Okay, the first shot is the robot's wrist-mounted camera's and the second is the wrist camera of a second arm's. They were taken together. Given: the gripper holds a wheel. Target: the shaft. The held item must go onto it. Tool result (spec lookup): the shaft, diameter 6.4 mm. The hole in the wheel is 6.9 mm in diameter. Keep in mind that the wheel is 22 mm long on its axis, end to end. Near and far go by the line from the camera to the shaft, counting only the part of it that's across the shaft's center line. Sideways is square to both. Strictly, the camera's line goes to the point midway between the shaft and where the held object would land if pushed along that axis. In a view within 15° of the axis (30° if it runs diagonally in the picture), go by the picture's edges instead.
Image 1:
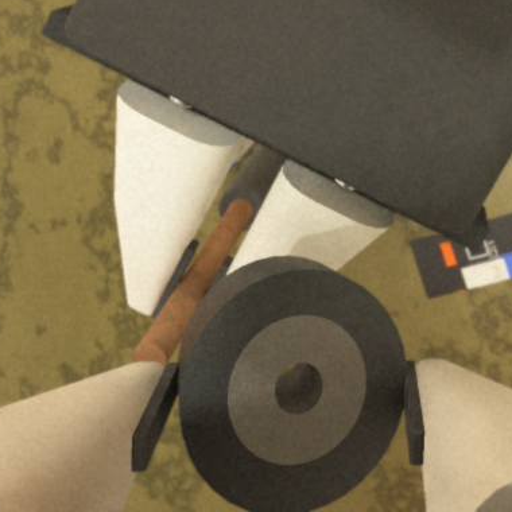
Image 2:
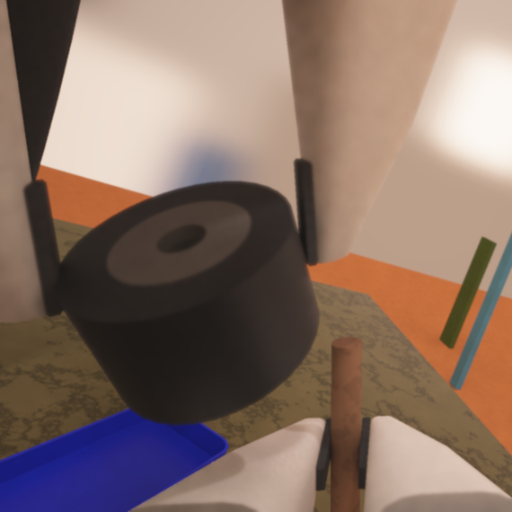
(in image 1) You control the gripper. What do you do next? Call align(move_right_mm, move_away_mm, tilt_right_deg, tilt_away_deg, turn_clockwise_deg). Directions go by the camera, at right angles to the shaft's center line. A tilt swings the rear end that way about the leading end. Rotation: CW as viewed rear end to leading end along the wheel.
align(-20.1, 17.2, -8, 28, 0)
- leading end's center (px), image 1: [278, 354]
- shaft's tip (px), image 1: [149, 360]
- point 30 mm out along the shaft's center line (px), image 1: [69, 490]
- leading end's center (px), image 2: [224, 338]
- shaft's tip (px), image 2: [346, 342]
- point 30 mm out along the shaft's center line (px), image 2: [348, 202]
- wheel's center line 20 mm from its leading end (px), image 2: [185, 247]
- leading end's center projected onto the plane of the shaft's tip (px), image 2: [225, 383]
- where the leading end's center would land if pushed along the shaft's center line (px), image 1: [287, 327]
